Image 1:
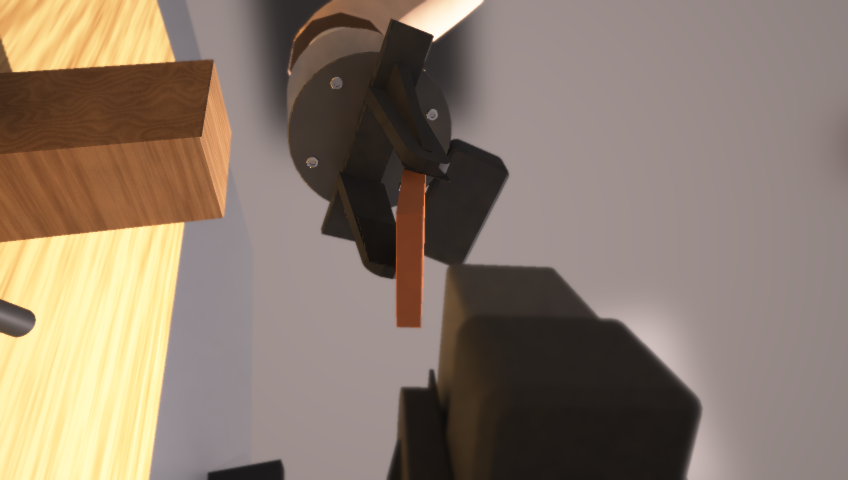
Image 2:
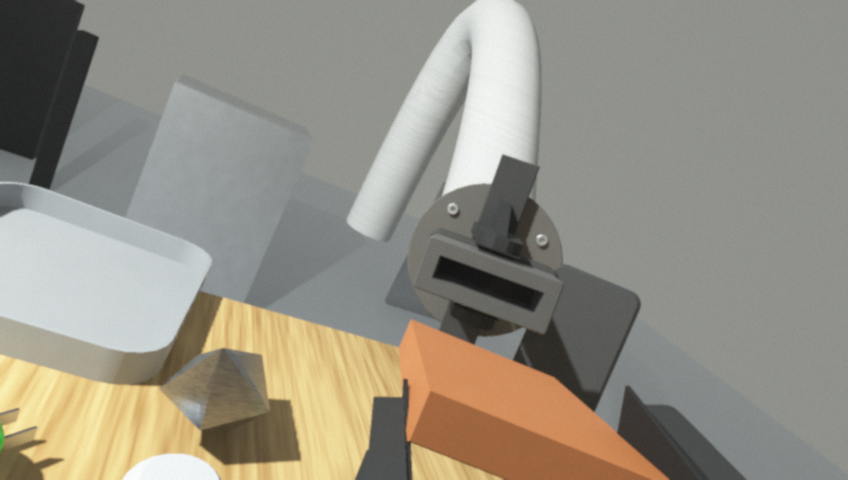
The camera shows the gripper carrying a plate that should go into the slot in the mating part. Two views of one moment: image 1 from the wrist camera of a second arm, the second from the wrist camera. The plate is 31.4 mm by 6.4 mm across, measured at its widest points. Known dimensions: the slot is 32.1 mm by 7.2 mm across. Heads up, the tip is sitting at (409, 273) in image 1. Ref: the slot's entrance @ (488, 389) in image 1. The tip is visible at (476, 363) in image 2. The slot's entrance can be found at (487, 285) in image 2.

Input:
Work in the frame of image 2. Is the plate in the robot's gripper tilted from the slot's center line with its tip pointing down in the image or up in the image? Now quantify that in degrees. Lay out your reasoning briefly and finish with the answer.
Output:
Tip at (476, 363)
30 mm back along its center line: (510, 413)
If it were straight, that would be at (476, 419)
The difference has a component of 6.7 px up in the image
At about 6.75 px/mm, that's 6.7 / 6.75 = 1.0 mm
Its rear end leans asin(1.0 / 30) = 2° that way, so its tip points down in the image
So: 2° down
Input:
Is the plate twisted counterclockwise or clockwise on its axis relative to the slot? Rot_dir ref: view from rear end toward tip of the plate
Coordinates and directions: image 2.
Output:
clockwise
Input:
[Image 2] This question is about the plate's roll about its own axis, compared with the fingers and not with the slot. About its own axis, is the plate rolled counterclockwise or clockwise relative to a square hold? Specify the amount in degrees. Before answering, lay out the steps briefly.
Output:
Across its tip, its midline runs from (470, 378) to (482, 348)
Square in the fingers, that would run from (476, 379) to (477, 347)
So it's rolled about 20° clockwise
So: 20° clockwise
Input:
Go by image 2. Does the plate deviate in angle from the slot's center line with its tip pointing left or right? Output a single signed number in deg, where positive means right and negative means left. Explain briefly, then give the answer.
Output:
Tip at (476, 363)
30 mm back along its center line: (510, 413)
If it were straight, that would be at (476, 419)
The difference has a component of 34.4 px right
At about 6.94 px/mm, that's 34.4 / 6.94 = 5.0 mm
Its rear end leans asin(5.0 / 30) = 10° that way, so its tip points left
So: -10
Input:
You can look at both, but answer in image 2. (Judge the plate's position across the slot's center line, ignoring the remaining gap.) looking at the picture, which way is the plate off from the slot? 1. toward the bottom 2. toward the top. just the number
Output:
1
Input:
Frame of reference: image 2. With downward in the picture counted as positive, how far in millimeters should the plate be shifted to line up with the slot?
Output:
-9.2 mm
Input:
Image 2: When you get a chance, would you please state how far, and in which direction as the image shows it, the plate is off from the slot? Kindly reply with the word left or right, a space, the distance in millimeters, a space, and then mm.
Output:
left 2.9 mm
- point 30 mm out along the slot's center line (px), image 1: (460, 310)
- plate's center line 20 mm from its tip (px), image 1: (412, 240)
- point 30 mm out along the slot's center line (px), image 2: (489, 301)
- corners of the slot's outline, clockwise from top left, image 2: (439, 254), (544, 292), (535, 315), (431, 277)
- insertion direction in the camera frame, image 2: [0.11, -0.05, 0.99]
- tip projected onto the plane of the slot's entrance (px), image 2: (477, 316)
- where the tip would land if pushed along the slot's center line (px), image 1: (427, 386)
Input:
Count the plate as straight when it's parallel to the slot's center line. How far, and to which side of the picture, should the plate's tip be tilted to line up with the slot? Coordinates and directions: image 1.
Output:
7° to the right
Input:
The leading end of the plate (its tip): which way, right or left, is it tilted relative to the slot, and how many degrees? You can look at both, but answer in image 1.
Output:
Left, 7°
